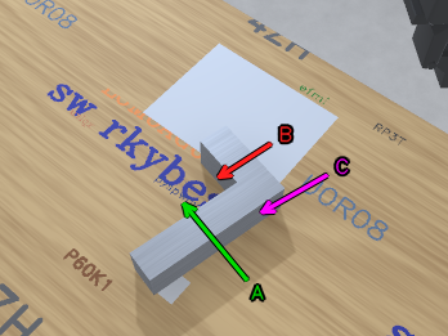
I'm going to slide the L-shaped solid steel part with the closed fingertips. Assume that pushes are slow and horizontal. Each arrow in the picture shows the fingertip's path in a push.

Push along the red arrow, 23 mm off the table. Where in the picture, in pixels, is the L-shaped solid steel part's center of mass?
(215, 210)

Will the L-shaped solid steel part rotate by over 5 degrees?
Yes
